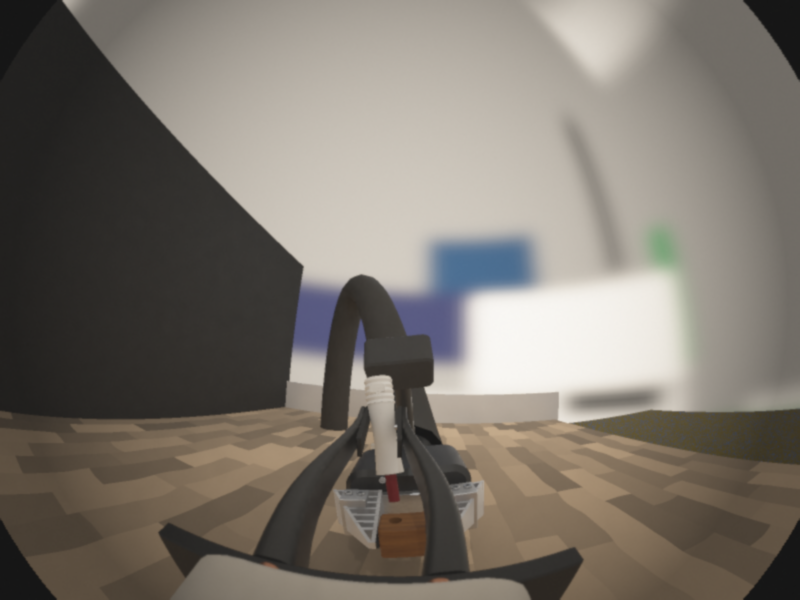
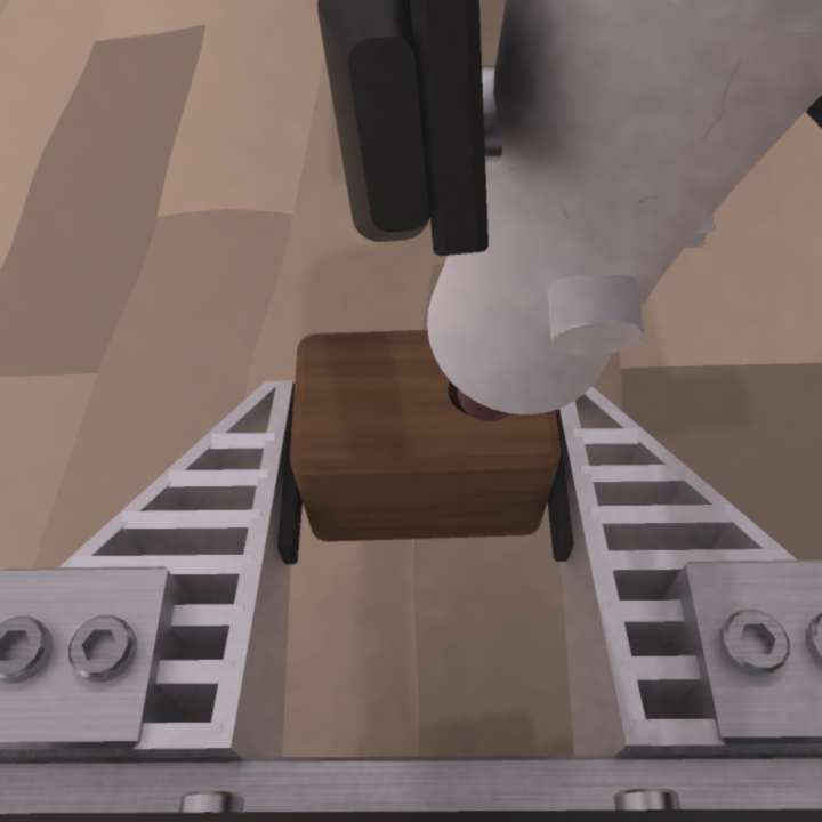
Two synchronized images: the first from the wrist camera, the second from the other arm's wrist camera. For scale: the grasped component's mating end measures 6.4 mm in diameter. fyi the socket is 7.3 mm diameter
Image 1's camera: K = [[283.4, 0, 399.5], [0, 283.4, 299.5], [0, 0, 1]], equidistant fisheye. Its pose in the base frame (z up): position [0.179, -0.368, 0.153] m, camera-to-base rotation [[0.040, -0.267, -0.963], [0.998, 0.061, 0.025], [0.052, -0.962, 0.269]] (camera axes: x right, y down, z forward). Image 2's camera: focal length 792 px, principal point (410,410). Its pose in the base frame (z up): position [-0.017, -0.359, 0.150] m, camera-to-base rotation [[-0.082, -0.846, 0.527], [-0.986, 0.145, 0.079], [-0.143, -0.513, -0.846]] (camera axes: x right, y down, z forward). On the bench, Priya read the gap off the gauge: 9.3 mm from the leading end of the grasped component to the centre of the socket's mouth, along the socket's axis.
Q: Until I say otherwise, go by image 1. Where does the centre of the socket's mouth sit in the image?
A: (395,520)
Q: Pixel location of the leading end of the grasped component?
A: (394,501)
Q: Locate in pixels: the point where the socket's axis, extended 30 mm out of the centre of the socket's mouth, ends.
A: (390,472)
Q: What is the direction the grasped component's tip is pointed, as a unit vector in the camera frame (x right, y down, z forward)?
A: [0.14, 0.86, -0.49]
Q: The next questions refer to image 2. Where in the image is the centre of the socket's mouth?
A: (478,390)
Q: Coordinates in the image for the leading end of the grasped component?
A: (487,392)
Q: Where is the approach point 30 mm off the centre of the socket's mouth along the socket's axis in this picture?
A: (497,193)
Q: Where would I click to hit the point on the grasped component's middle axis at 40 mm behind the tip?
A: (601,157)
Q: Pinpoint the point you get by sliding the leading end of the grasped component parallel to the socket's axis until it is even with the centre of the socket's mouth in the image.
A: (482,438)
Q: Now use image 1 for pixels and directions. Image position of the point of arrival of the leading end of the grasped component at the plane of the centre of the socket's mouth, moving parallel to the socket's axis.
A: (395,515)
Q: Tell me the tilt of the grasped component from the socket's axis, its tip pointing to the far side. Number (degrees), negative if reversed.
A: -15
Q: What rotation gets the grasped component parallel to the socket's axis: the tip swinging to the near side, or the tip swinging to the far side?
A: far side
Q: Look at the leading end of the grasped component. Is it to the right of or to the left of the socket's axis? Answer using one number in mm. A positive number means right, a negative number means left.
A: 0.5
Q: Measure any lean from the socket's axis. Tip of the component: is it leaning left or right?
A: Right.
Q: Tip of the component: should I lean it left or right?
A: Left.
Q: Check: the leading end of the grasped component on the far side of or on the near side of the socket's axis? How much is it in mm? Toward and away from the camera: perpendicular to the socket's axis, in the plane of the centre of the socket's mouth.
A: far side, 6.5 mm
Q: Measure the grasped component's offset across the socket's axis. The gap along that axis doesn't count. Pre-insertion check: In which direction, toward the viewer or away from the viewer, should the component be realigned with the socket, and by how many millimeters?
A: Toward the viewer, 6.5 mm
